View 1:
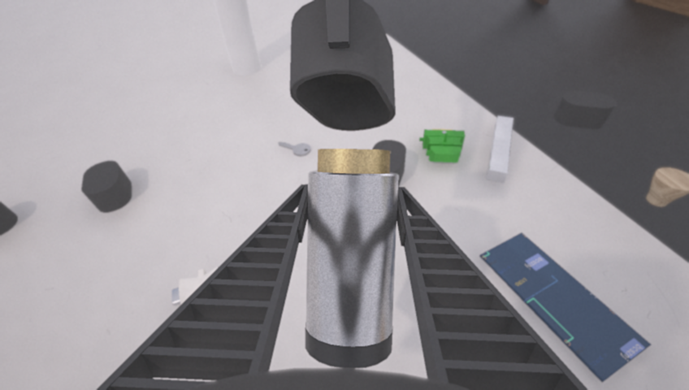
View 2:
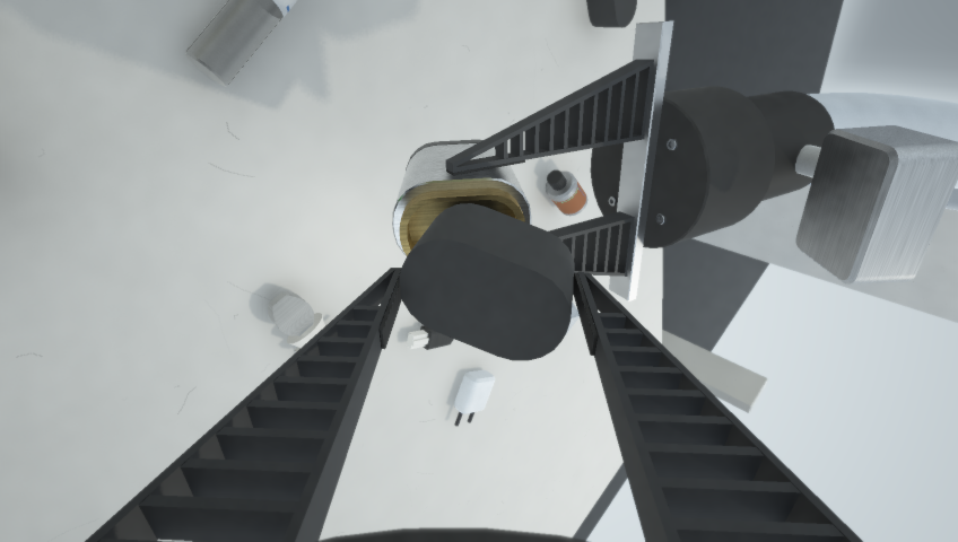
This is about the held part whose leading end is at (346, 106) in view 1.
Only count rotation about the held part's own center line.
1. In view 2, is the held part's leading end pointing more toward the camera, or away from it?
away
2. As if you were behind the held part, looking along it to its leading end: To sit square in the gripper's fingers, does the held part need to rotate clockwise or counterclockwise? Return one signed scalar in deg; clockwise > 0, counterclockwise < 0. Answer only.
-17
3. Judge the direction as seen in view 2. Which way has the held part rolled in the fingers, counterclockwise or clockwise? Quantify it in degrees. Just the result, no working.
17° clockwise
